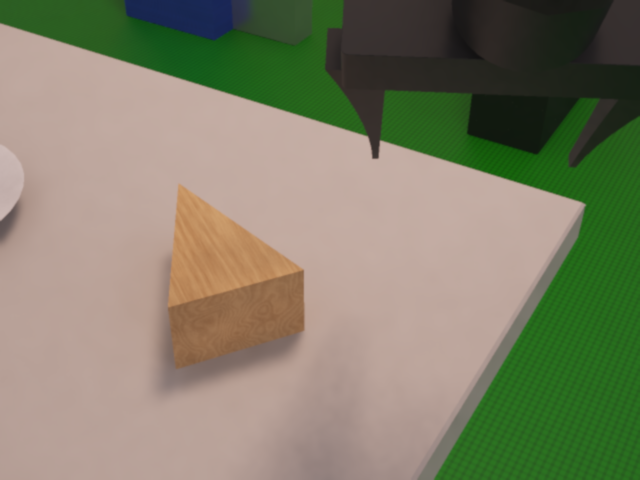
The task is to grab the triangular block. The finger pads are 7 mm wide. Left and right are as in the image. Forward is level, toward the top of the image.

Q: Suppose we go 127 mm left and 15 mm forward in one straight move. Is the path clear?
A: Yes
